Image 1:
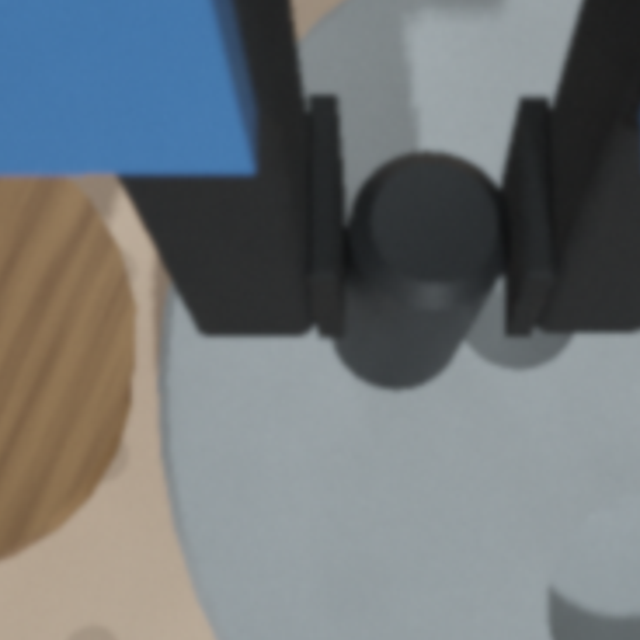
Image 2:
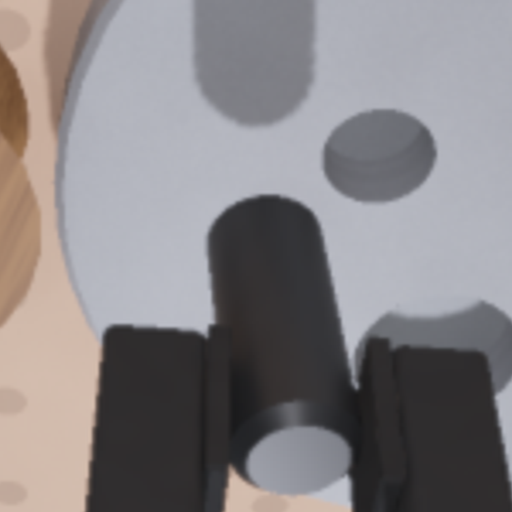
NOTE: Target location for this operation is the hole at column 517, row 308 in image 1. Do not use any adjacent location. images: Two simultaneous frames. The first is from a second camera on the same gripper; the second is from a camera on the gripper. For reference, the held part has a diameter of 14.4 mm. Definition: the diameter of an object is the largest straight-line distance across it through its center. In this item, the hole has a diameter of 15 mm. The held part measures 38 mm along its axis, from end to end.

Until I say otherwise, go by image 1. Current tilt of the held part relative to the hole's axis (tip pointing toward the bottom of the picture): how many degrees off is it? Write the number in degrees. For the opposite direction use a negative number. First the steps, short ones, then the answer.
Tip at (394, 329)
30 mm back along its center line: (424, 250)
If it were straight, that would be at (407, 249)
The difference has a component of 0.2 px toward the top of the picture
At about 10.62 px/mm, that's 0.2 / 10.62 = 0.0 mm
Its rear end leans asin(0.0 / 30) = 0° that way
Final answer: 0
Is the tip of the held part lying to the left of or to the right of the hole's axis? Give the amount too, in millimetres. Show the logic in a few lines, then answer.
Tip at (394, 329), hole at (517, 308)
Gap along the axis ≈ 10.7 mm
Pushed straight in, it lands at (390, 351)
Its miss has a component of 125.8 px to the left
Scale that way ≈ 8.46 px/mm
Offset = 125.8 / 8.46 = 14.9 mm
Final answer: Left, 14.9 mm
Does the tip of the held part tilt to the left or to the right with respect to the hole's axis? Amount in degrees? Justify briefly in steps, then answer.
Tip at (394, 329)
30 mm back along its center line: (424, 250)
If it were straight, that would be at (407, 249)
The difference has a component of 17.2 px to the right
At about 11.12 px/mm, that's 17.2 / 11.12 = 1.5 mm
Its rear end leans asin(1.5 / 30) = 3° that way, so its tip points to the left
Final answer: Left, 3°
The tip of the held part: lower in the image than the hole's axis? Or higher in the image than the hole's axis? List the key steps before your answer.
Tip at (394, 329), hole at (517, 308)
Gap along the axis ≈ 10.7 mm
Pushed straight in, it lands at (390, 351)
Its miss has a component of 46.4 px toward the bottom of the picture
Scale that way ≈ 8.23 px/mm
Offset = 46.4 / 8.23 = 5.6 mm
Final answer: Lower
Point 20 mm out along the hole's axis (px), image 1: (539, 260)
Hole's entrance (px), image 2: (379, 157)
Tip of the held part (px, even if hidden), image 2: (263, 232)
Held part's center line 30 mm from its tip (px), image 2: (290, 406)
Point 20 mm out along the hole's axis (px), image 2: (398, 255)
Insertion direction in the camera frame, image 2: [-0.03, -0.68, 0.73]
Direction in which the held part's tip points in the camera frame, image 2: [-0.08, -0.68, 0.73]
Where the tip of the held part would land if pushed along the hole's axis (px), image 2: (259, 181)
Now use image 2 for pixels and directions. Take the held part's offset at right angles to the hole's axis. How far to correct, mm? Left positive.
-15.9 mm
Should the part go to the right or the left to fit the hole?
It should go to the right.
